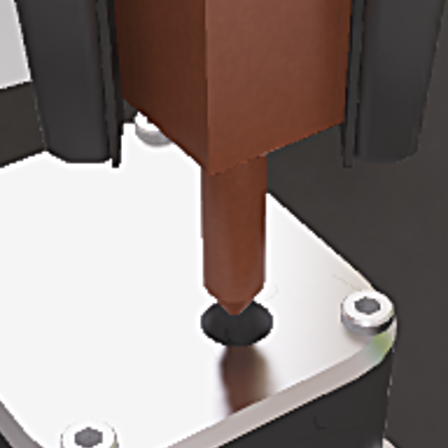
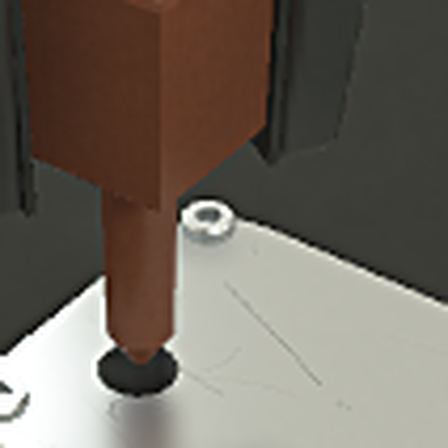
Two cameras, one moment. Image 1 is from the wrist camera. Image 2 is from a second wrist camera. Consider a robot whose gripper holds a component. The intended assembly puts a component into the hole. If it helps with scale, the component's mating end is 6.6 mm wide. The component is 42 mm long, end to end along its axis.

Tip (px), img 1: [234, 310]
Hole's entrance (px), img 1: [236, 321]
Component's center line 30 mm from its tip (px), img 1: [232, 54]
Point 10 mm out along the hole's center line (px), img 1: [236, 247]
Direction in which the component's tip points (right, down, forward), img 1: [-0.01, 0.64, 0.76]
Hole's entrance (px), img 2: [137, 368]
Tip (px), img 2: [140, 359]
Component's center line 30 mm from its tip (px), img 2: [138, 77]
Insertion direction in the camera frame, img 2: [-0.02, 0.65, 0.76]
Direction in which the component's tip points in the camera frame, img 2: [-0.01, 0.64, 0.76]
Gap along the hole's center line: 1 mm
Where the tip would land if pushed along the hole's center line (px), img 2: [141, 369]
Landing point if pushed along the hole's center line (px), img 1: [234, 320]
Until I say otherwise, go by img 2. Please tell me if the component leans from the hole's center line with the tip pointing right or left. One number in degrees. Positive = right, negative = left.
0
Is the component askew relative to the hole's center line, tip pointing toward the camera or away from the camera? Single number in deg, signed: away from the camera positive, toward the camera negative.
0
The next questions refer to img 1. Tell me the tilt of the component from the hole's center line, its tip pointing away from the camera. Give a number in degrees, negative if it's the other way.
0
